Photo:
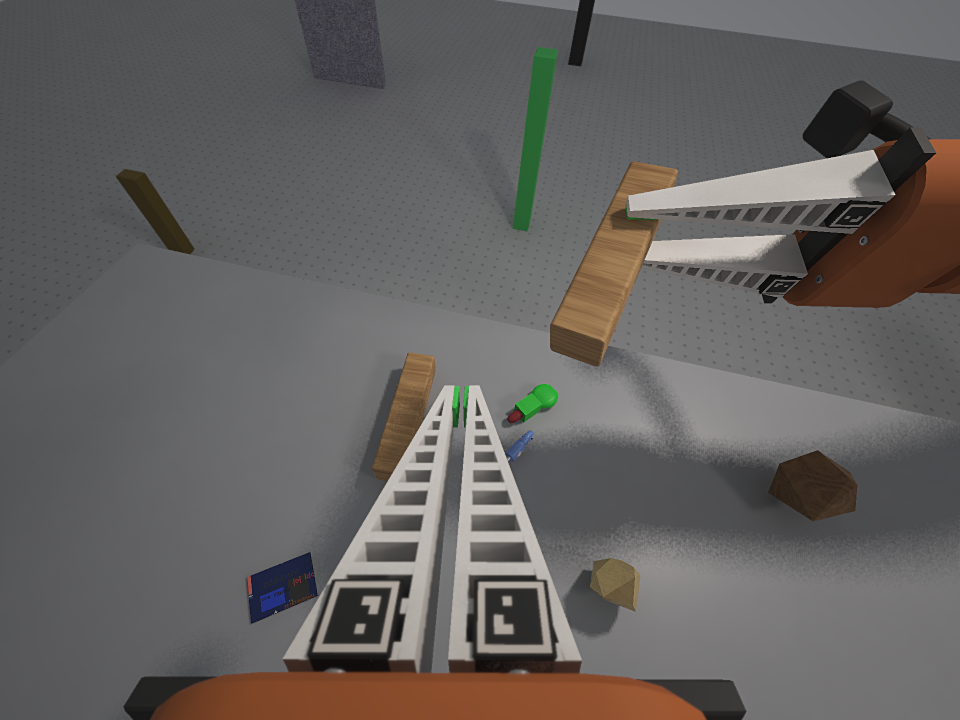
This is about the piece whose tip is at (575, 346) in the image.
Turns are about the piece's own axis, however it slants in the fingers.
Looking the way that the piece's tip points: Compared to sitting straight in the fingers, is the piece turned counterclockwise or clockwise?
clockwise
